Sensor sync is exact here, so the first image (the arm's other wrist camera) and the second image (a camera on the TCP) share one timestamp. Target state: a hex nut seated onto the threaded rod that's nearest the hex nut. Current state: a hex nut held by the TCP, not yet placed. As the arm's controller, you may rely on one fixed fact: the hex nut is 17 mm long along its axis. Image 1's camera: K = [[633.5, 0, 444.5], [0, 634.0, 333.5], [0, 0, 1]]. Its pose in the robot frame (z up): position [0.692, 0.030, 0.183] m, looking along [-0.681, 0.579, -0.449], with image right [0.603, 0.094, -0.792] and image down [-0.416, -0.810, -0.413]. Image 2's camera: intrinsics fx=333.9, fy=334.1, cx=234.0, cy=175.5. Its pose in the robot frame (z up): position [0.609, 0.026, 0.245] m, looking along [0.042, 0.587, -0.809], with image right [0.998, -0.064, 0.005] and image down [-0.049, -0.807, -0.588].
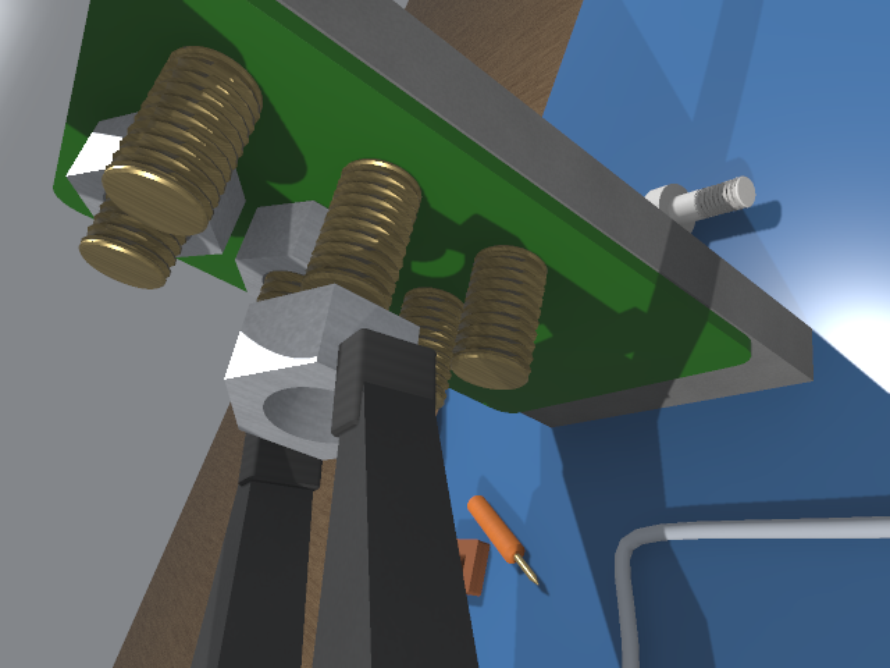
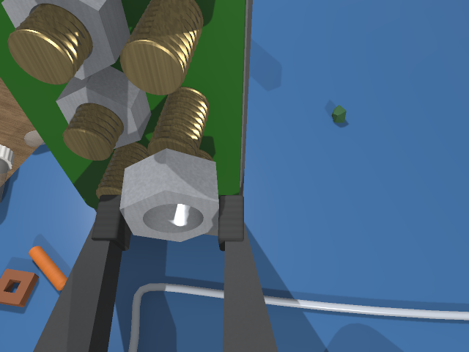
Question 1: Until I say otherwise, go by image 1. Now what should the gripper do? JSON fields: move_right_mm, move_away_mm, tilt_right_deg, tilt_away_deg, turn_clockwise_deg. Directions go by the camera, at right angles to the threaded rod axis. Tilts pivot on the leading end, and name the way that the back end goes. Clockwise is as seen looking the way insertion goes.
{"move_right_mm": -1.1, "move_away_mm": 3.9, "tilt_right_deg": -5, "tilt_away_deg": 13, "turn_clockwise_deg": 0}

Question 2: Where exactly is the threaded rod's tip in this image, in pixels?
(344, 301)

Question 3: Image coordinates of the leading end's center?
(336, 342)

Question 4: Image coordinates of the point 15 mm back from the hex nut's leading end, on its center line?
(322, 407)

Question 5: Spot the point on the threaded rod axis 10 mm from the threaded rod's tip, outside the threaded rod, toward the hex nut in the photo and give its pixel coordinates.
(330, 343)

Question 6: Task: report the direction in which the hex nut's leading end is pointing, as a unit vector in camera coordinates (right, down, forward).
[0.07, -0.80, 0.60]

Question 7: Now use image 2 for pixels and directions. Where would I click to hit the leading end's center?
(174, 179)

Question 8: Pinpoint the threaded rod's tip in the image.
(171, 156)

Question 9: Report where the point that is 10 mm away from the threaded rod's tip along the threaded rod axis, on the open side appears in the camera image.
(164, 176)

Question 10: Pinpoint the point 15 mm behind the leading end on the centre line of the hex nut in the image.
(173, 214)

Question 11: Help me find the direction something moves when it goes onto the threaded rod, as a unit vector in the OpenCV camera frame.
[0.14, -0.80, 0.58]

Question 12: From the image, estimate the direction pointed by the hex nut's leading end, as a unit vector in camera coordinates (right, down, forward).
[-0.09, -0.81, 0.58]

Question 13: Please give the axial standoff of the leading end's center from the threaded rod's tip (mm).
11 mm

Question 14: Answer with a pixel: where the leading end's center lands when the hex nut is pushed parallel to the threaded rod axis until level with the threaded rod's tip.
(181, 157)

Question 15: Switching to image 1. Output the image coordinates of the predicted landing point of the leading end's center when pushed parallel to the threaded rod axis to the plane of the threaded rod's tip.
(351, 295)
